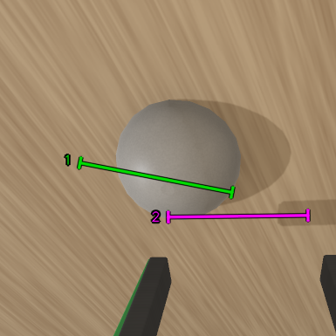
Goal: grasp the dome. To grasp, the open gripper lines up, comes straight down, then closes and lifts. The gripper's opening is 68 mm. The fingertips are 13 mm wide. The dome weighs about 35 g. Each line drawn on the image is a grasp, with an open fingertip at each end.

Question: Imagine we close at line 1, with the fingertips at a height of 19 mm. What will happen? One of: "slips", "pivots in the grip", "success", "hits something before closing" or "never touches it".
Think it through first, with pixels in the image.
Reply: Open fingertips: [80, 162] and [232, 192]
Way in: clear.
The fingers overlap it by 11 mm from their tips.
They meet a corner or a slope.
That's too steep for friction to hold.
Answer: slips
